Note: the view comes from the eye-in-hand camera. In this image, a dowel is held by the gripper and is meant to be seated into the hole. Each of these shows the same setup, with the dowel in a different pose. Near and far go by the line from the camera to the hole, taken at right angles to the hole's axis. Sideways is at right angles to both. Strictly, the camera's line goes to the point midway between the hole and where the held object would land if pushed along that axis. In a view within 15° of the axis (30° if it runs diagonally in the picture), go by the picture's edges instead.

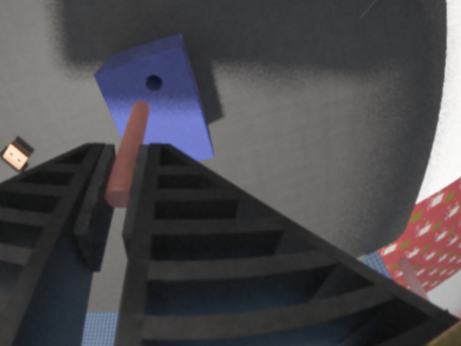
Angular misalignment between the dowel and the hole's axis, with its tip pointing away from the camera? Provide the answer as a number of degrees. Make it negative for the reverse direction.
0

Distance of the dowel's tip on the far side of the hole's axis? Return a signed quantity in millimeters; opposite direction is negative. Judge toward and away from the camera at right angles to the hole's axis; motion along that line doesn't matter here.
3.3

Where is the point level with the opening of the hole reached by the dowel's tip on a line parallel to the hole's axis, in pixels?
(145, 90)

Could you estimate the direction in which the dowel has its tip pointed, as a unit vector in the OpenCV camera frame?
[0.00, -0.49, 0.87]

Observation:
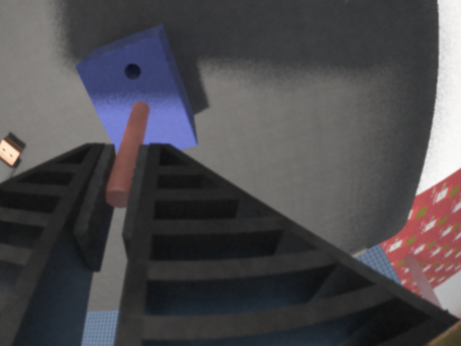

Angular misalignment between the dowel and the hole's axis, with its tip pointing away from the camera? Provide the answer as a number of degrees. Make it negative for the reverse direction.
0

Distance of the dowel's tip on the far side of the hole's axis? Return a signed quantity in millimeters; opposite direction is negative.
4.1

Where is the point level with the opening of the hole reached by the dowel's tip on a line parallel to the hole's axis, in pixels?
(146, 88)

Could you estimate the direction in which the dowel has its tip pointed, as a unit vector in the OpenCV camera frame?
[0.00, -0.48, 0.87]

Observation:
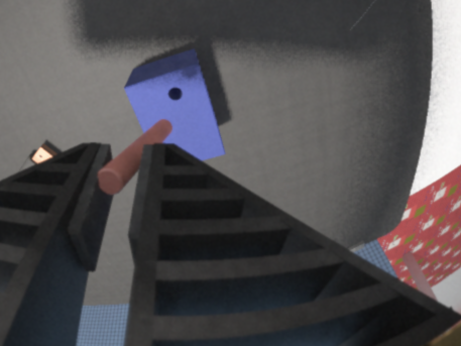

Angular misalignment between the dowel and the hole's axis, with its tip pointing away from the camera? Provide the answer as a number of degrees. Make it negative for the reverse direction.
13

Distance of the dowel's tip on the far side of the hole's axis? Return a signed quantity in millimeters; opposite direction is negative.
-1.9

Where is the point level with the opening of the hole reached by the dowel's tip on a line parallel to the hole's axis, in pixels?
(167, 89)

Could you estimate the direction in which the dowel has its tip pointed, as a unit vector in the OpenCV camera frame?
[0.22, -0.26, 0.94]

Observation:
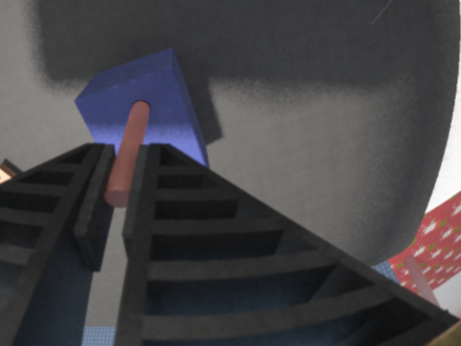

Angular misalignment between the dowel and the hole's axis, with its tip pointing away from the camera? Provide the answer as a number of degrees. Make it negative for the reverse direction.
0

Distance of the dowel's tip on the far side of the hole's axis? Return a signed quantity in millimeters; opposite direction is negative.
0.0

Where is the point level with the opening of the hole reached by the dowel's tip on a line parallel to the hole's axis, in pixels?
(141, 108)

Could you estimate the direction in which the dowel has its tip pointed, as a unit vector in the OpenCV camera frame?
[0.00, -0.48, 0.87]

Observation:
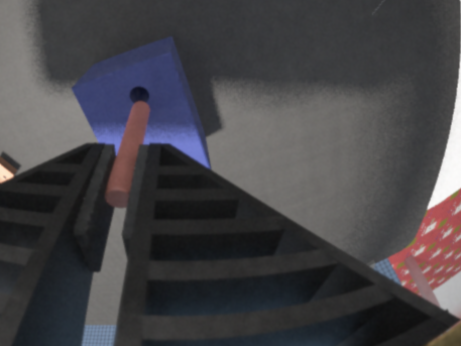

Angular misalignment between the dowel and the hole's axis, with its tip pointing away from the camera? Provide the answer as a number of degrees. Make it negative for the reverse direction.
0

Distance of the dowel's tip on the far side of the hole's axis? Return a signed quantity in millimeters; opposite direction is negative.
3.7

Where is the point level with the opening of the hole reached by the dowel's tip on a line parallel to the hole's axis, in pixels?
(141, 108)

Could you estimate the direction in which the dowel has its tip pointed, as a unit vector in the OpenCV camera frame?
[0.00, -0.48, 0.87]

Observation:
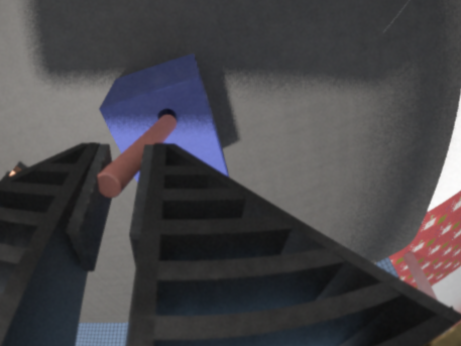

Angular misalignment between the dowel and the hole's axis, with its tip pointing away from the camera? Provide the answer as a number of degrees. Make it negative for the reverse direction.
10

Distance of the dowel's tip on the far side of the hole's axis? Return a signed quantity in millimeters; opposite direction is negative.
1.0

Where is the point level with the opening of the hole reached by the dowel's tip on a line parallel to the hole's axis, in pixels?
(168, 120)

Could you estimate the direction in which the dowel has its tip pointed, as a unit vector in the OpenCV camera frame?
[0.26, -0.31, 0.91]

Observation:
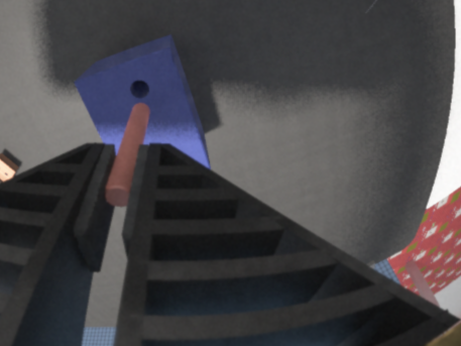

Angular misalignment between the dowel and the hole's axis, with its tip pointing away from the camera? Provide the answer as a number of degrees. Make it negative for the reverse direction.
0

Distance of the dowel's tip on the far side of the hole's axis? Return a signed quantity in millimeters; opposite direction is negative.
4.7

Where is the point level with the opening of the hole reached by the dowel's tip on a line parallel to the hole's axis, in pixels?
(142, 105)

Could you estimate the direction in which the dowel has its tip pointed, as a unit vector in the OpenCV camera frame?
[0.00, -0.46, 0.89]

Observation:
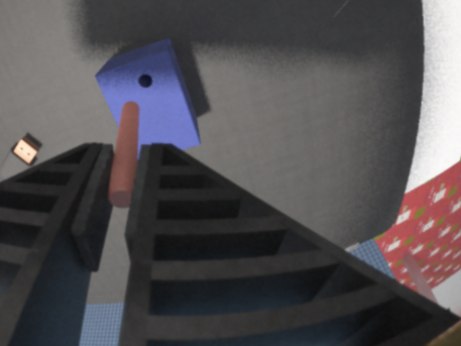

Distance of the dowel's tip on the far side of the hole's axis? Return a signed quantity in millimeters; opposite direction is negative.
-1.5

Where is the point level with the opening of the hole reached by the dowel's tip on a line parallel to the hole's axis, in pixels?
(142, 76)

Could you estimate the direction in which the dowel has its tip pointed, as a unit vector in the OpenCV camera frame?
[-0.10, -0.49, 0.87]
